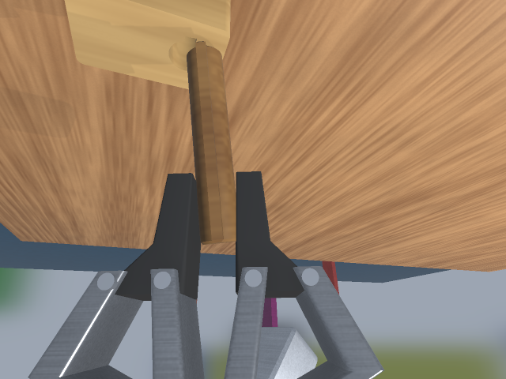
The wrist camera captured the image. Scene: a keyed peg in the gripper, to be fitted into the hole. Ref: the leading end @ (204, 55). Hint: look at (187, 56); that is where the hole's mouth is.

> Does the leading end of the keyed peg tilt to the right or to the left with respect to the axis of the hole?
Left

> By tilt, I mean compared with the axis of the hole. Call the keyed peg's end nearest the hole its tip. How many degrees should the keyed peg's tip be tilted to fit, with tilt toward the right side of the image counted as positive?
8°

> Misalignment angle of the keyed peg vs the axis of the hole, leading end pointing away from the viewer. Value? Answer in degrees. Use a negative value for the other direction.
-13

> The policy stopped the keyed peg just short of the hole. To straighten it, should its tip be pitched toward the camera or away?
Its tip should be pitched away from the camera.

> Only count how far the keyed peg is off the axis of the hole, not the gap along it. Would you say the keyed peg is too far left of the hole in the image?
No

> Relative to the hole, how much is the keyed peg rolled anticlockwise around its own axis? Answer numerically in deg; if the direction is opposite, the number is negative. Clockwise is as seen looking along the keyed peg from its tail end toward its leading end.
21

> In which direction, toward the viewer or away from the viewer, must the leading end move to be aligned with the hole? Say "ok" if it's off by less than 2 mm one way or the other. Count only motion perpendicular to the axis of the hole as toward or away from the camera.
Away

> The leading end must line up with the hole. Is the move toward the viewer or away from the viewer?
Away
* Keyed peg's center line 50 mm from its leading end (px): (215, 181)
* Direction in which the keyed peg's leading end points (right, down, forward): [-0.11, -0.98, 0.19]
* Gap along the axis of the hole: 3 mm
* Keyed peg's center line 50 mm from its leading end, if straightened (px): (196, 168)
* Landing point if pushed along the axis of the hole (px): (204, 51)
